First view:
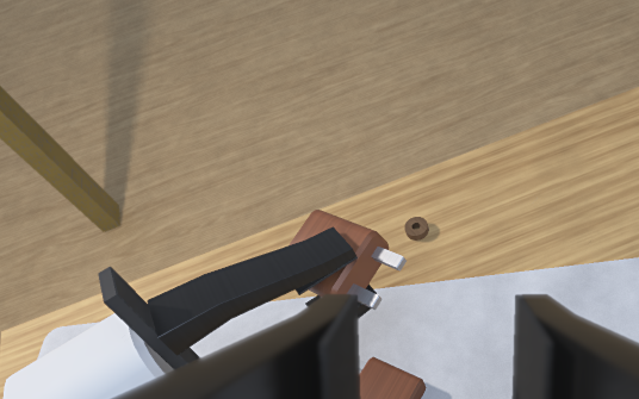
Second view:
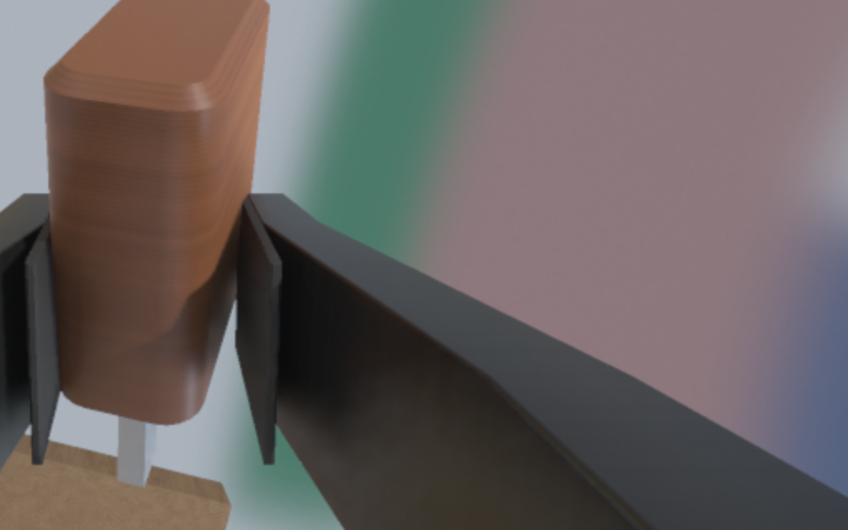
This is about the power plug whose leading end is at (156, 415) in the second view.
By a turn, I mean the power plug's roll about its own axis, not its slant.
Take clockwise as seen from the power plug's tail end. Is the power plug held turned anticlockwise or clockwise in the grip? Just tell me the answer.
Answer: Clockwise
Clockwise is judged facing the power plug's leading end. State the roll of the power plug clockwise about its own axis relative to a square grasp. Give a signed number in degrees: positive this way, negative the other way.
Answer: -15.6
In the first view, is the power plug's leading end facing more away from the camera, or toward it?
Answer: Toward
